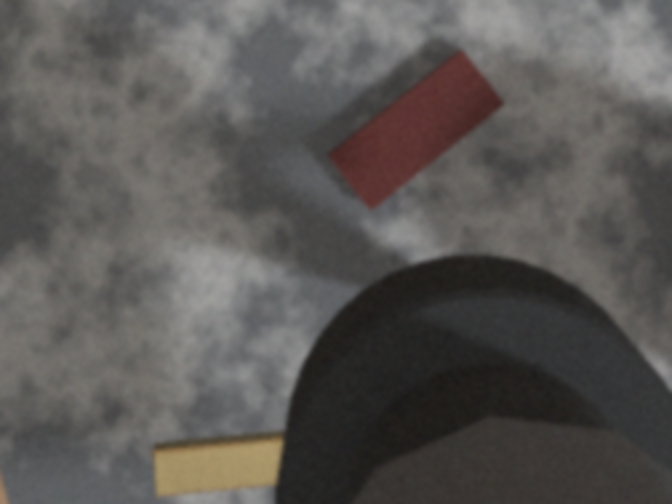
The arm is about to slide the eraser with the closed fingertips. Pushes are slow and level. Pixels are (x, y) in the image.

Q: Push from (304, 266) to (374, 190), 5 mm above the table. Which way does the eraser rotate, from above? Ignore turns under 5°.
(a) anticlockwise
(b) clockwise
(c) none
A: c
